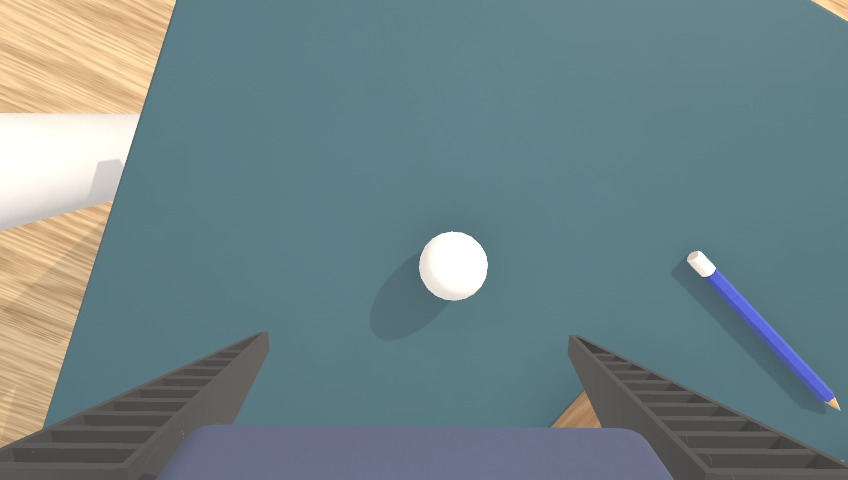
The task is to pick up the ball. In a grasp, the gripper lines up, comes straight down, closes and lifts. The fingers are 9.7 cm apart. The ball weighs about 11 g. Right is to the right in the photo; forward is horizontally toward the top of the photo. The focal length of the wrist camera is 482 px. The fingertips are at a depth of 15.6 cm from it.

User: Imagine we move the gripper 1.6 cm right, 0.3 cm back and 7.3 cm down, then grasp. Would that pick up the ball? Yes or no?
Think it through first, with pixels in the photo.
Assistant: Open fingertips: [350, 276] and [556, 278]
Their height above the table: 1.9 cm
Way in: clear.
The fingers overlap it by 1.3 cm from their tips.
Width at the pads: 3.1 cm
Once gripped, the pads press on it about 15° from head-on.
Weight: about 11 g
Center of mass: [453, 265], 0.5 cm horizontally from the middle of where it's gripped
The pads can hold that.
Answer: Yes

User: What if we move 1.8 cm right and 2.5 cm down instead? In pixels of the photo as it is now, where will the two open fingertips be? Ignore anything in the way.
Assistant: [336, 311] and [595, 313]

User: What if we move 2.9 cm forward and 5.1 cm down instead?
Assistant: [301, 219] and [536, 222]
